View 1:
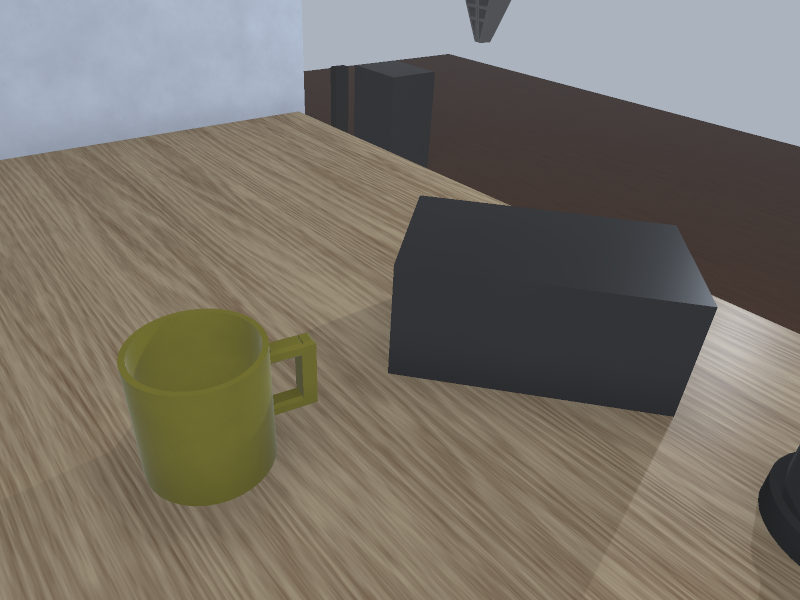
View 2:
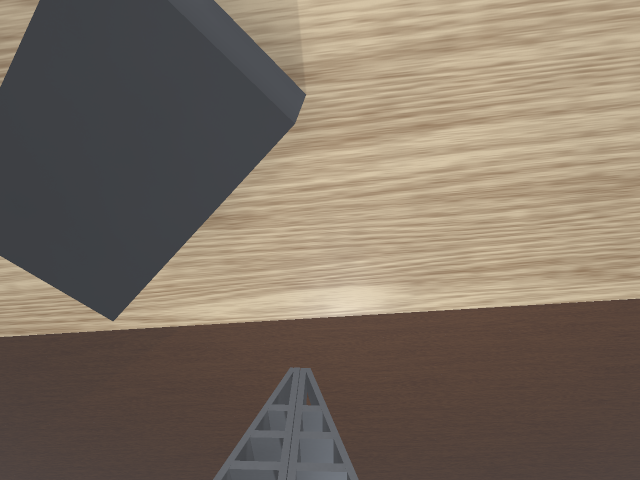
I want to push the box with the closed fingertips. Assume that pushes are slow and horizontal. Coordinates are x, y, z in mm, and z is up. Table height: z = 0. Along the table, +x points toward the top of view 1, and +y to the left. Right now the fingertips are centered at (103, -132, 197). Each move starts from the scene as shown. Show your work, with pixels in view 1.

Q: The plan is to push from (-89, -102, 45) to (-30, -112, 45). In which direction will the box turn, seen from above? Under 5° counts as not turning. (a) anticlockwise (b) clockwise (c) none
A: Center of mass: (536, 297)
Path: (438, 358) to (448, 306)
Looking along the push, its line passes 62 mm left of the center of mass.
Pushing on the left turns it clockwise.
Answer: b

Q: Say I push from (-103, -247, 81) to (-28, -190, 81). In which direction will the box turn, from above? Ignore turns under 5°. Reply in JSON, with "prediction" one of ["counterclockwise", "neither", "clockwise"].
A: Center of mass: (536, 297)
Path: (697, 335) to (568, 266)
Looking along the push, its line passes 1 mm left of the center of mass.
The fingertip meets that side 47° from head-on, so it slides along it, and the force ends up right of the center of mass.
That turns it counterclockwise.
Answer: {"prediction": "counterclockwise"}

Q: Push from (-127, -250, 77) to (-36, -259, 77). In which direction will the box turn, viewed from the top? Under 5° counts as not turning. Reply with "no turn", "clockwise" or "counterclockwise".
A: Center of mass: (536, 297)
Path: (717, 367) to (672, 282)
Looking along the push, its line passes 83 mm right of the center of mass.
Pushing on the right turns it counterclockwise.
Answer: counterclockwise
